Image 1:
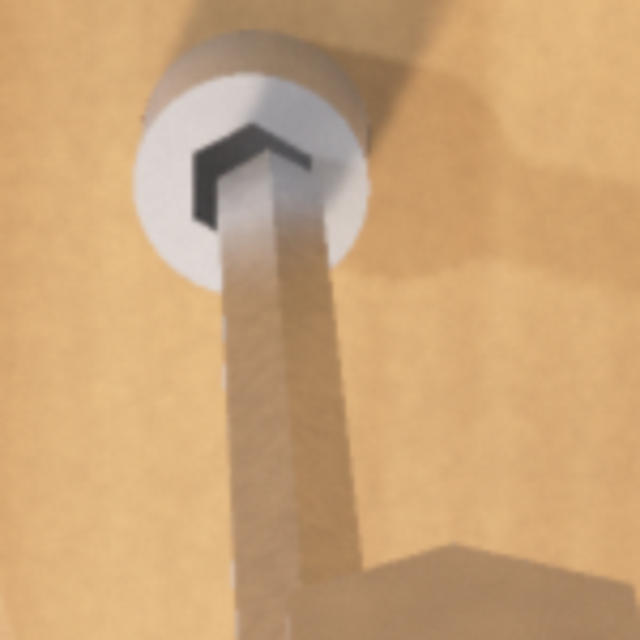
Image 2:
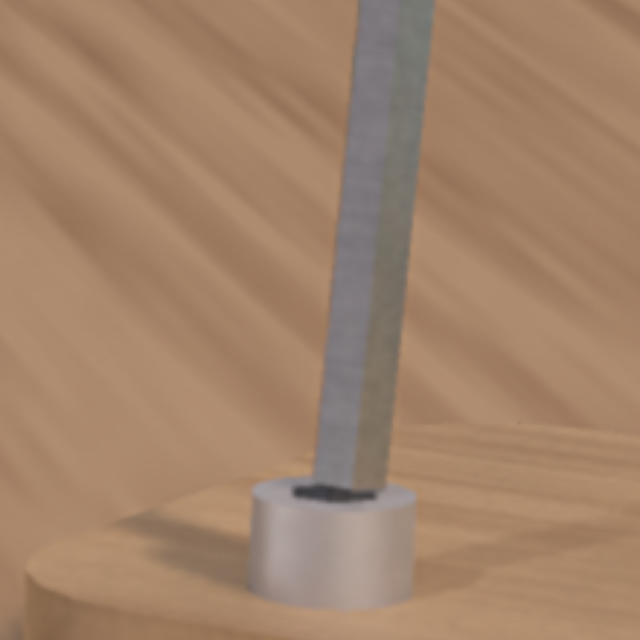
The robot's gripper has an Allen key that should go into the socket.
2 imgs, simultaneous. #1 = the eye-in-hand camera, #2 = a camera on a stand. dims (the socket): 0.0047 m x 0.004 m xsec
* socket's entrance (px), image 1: [251, 187]
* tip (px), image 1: [268, 203]
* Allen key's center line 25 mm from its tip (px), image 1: [294, 541]
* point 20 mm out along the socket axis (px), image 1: [225, 421]
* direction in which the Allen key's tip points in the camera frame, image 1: [-0.06, -0.48, 0.87]
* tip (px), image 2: [348, 487]
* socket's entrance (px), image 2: [334, 493]
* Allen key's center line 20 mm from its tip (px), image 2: [389, 75]
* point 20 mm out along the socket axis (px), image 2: [349, 82]
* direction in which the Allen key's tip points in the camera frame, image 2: [-0.08, 0.98, 0.17]
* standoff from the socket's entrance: 0 mm
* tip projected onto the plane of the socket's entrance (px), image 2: [348, 492]
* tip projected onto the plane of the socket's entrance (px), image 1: [269, 200]
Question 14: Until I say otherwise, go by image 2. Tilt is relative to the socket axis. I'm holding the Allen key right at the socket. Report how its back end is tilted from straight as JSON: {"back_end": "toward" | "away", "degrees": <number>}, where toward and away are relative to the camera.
{"back_end": "away", "degrees": 2}
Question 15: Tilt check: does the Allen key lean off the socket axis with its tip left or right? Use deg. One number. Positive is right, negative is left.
-3
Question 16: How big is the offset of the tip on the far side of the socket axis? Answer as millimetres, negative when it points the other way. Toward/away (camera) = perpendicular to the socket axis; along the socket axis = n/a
0
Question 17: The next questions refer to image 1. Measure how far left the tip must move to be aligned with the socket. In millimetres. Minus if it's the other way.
1
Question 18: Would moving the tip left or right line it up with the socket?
left
